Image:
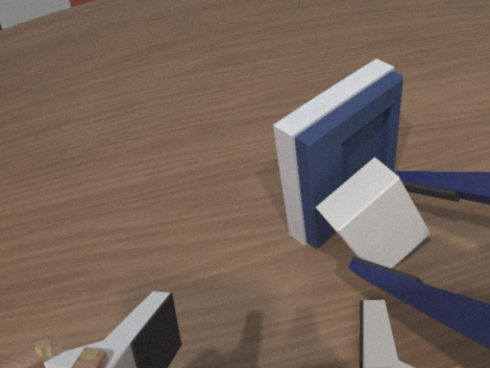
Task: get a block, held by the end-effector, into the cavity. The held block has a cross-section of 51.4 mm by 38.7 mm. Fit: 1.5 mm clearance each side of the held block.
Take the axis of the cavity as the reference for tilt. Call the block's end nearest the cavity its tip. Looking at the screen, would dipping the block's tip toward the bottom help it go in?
Yes
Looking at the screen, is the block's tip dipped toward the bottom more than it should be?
No
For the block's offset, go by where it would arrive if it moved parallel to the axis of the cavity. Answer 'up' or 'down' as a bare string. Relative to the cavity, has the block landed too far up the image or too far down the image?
down
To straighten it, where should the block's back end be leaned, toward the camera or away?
It should be leaned away from the camera.
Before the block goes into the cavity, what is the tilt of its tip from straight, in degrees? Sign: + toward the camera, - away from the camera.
-20°
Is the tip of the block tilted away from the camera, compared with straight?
Yes
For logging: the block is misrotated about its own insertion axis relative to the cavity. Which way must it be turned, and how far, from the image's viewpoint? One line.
clockwise 20 degrees
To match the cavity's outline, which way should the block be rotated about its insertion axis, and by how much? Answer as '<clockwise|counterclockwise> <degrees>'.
clockwise 20
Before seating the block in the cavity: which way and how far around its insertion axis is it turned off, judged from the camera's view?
counterclockwise 20°
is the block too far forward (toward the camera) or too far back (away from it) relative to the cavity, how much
too far forward, 10.7 mm
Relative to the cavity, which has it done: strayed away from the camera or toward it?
toward
